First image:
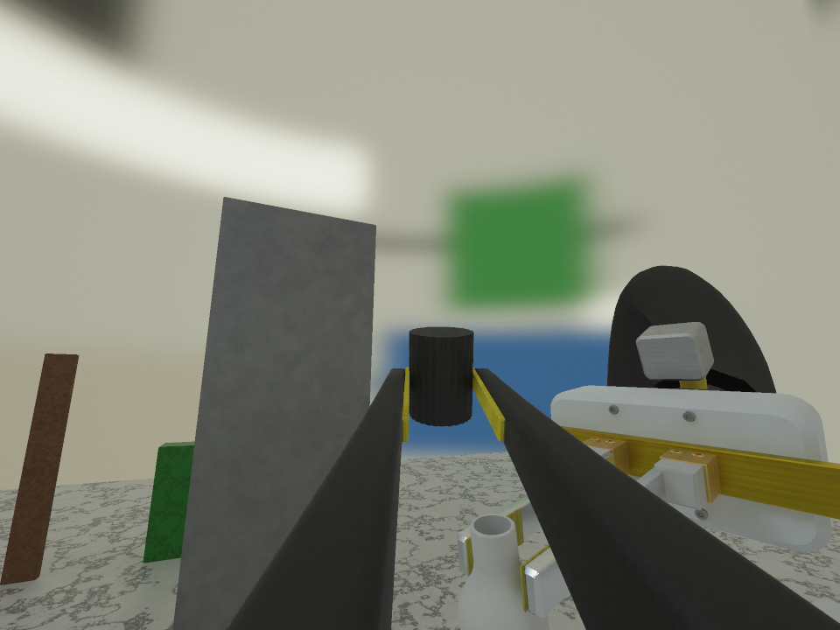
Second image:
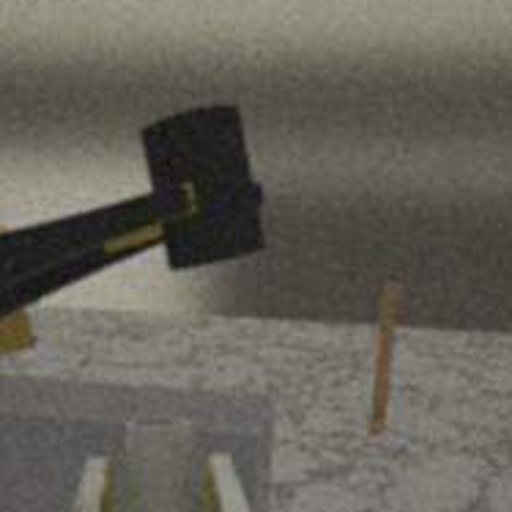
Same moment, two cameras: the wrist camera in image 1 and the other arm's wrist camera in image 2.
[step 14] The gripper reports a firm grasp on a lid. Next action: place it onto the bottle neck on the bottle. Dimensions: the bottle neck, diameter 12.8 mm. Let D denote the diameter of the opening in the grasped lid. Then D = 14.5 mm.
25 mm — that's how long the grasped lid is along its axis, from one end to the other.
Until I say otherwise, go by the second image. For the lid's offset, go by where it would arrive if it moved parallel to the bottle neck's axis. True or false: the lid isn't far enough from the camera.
False
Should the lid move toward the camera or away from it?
toward
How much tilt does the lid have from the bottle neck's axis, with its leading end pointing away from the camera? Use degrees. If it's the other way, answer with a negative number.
-1
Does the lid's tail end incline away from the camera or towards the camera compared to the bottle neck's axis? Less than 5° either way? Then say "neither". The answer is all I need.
neither
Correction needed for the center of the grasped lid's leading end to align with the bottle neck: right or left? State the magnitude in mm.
12.5 mm left
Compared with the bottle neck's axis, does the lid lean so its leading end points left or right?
right
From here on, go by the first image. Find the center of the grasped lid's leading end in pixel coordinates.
(440, 413)
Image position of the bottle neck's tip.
(492, 524)
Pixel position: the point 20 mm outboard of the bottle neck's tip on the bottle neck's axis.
(483, 453)
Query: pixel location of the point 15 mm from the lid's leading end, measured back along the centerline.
(441, 365)
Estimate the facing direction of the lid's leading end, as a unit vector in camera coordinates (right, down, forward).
[0.00, 0.99, 0.12]
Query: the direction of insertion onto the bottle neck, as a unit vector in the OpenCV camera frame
[0.11, 0.99, -0.04]
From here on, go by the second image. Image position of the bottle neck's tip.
(157, 422)
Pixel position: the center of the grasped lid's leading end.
(217, 260)
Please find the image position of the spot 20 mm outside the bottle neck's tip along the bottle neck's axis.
(154, 319)
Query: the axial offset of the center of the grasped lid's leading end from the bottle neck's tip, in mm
30.9
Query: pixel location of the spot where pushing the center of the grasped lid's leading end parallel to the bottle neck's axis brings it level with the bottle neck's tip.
(219, 418)
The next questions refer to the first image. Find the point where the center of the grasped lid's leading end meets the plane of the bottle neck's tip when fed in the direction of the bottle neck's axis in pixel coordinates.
(451, 515)
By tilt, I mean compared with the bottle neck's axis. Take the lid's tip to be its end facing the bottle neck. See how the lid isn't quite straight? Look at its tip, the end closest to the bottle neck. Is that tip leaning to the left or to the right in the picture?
Left
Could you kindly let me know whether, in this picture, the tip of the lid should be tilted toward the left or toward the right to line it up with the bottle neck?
The tip should be tilted toward the right.
